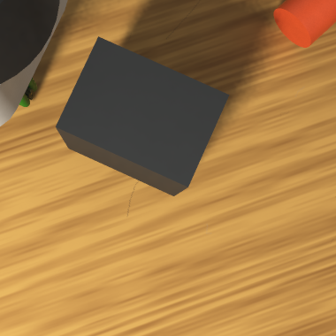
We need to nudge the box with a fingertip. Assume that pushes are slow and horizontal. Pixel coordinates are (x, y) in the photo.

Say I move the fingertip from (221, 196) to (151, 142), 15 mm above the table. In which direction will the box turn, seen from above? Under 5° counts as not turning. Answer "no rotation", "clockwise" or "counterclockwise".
no rotation
